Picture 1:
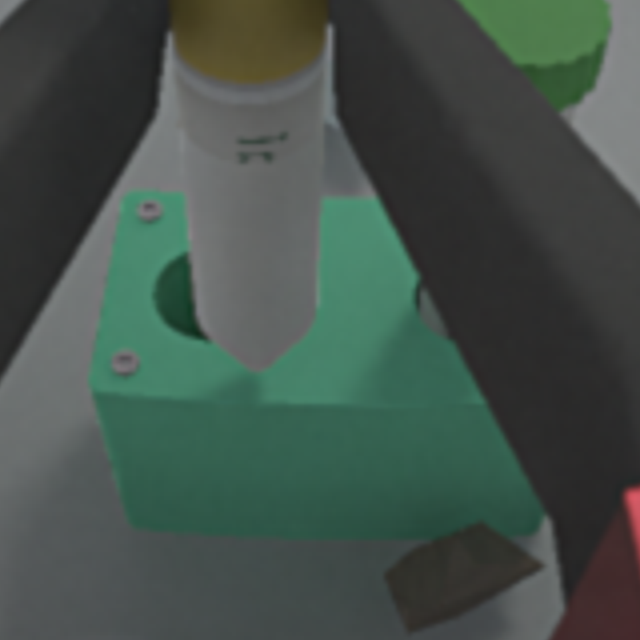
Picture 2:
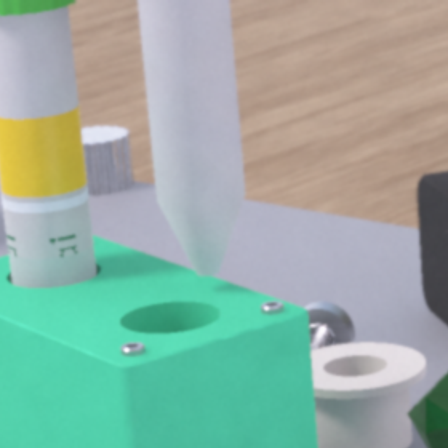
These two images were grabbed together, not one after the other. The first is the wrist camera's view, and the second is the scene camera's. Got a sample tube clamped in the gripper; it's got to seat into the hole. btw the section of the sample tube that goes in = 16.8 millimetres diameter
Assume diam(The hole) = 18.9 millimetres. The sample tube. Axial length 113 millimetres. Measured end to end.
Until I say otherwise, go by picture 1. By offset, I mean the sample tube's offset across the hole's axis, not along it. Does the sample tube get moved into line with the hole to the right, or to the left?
left

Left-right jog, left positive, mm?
6.4 mm

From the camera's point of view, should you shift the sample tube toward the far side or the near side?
The far side

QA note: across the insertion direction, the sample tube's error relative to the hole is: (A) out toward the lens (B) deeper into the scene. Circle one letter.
A
